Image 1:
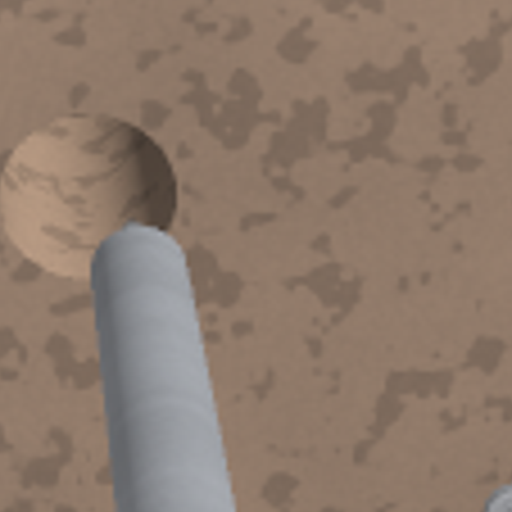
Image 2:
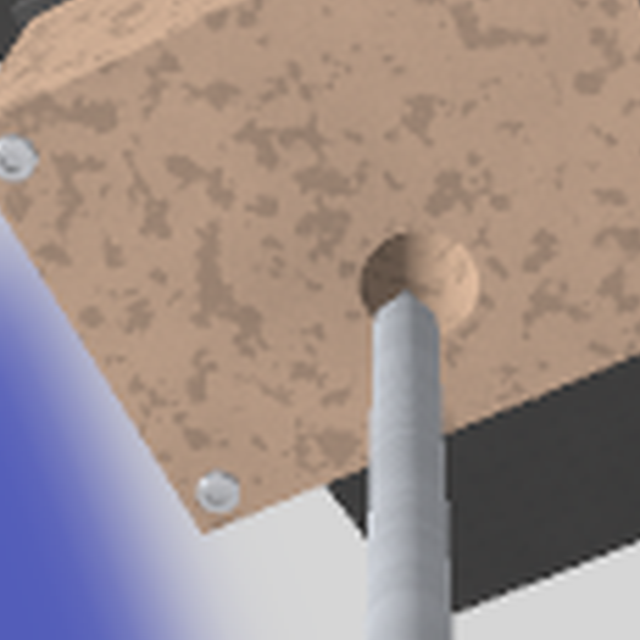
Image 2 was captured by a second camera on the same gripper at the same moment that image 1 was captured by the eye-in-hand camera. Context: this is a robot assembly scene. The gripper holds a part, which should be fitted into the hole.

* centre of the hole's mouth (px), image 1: (88, 198)
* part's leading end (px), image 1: (131, 223)
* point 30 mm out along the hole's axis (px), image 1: (106, 355)
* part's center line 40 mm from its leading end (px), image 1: (167, 462)
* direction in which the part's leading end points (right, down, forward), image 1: [-0.02, -0.57, 0.82]
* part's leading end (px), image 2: (405, 291)
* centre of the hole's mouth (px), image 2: (419, 285)
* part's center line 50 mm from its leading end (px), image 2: (408, 530)
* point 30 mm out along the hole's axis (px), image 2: (422, 407)
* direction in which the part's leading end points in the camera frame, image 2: [0.01, -0.36, 0.93]
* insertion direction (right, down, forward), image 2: [0.01, -0.36, 0.93]
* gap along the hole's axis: 7.1 mm
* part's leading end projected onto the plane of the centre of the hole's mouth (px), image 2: (405, 265)
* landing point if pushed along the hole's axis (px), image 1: (125, 190)

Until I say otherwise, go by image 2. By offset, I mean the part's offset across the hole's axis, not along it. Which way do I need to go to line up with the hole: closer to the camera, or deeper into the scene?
Deeper into the scene.

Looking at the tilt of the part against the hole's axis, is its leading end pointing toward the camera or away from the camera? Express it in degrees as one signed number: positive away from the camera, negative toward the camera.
0
